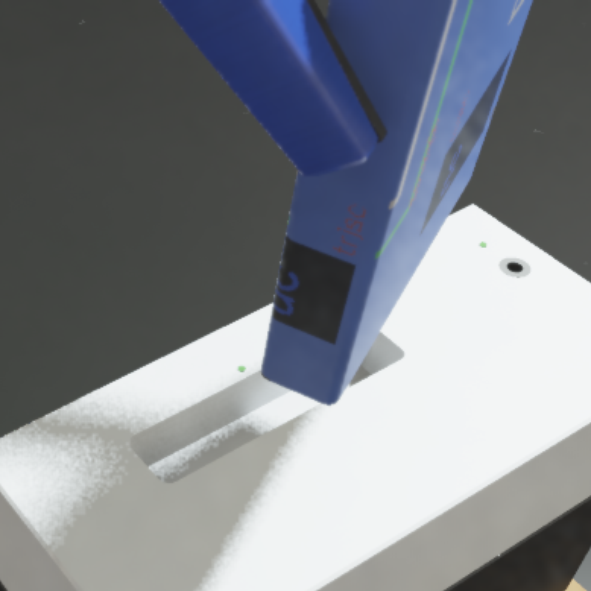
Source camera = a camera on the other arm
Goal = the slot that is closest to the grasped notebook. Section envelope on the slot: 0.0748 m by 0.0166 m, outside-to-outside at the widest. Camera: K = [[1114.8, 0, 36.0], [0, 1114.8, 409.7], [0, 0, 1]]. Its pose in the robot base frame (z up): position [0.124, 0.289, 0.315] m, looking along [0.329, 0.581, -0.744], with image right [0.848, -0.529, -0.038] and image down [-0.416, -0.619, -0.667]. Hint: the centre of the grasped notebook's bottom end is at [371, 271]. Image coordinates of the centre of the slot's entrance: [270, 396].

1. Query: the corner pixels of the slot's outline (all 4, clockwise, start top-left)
[124, 440], [362, 316], [409, 355], [166, 486]
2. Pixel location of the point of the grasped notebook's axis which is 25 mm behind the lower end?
[397, 177]
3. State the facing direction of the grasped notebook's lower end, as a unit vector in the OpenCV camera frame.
[0.05, 0.60, 0.80]
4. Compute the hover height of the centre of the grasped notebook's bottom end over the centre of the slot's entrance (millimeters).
48.0 mm
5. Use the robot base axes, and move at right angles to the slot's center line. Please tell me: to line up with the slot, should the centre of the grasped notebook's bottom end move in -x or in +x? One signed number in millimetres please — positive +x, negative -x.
-6.0
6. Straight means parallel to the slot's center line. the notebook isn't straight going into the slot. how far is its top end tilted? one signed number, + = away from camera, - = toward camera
-5°
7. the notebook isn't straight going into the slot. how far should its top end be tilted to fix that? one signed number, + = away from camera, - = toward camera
+5°
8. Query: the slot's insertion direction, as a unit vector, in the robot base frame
[0.00, 0.00, -1.00]
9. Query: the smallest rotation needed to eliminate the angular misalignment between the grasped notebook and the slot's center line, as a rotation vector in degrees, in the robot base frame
[-4, 3, 0]
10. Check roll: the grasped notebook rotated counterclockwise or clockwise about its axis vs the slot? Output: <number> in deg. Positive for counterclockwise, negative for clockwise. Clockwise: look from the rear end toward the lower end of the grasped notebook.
25
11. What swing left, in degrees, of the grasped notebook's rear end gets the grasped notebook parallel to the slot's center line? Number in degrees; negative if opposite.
1
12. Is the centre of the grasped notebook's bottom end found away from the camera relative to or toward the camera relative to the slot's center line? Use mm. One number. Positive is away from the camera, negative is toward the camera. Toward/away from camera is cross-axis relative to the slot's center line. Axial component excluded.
-5.5
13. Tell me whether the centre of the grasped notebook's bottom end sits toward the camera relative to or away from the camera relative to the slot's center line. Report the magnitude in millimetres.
toward, 5.5 mm
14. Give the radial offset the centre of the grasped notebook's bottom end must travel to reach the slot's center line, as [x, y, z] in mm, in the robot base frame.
[-6.0, 15.5, 0.0]
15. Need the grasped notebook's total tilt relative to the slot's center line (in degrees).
5 deg
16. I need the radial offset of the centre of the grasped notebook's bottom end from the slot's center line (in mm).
16.6 mm
